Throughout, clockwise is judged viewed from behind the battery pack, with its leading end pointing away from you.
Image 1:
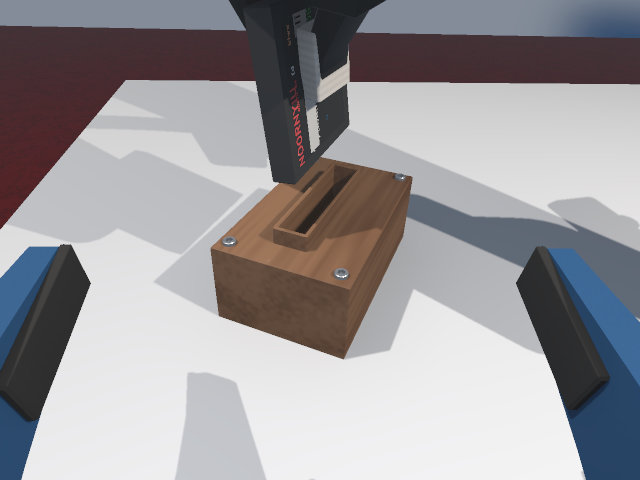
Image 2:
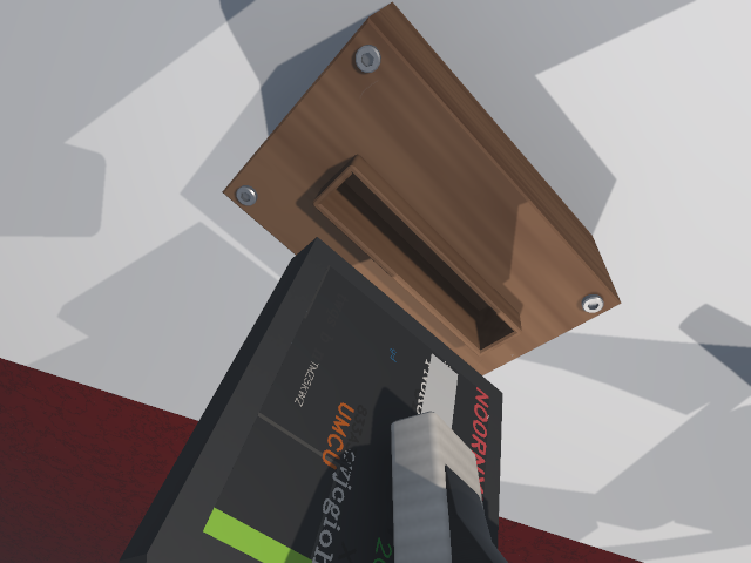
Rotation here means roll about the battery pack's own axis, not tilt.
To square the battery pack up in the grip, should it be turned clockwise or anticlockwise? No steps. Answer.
clockwise

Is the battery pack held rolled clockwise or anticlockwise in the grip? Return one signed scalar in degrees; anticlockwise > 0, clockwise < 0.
17

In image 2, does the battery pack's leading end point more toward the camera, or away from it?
away

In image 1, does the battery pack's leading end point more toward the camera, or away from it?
away
